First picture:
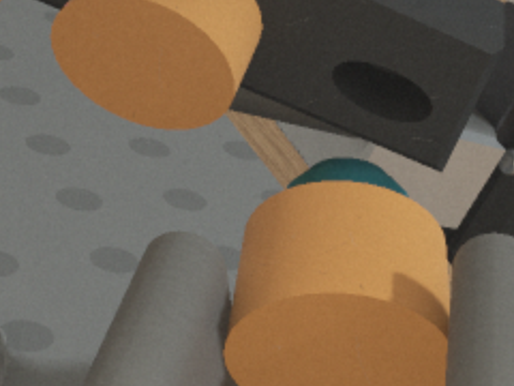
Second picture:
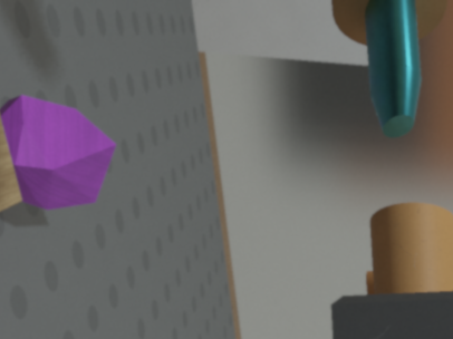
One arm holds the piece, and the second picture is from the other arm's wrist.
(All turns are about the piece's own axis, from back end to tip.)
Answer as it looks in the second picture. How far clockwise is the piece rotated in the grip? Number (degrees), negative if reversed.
-8
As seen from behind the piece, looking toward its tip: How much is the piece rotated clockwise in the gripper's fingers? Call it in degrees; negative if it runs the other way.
+8
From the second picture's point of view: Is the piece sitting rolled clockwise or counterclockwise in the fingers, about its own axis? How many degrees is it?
counterclockwise, 8 degrees
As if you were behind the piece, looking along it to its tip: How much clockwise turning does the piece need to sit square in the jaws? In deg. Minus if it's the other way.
-8
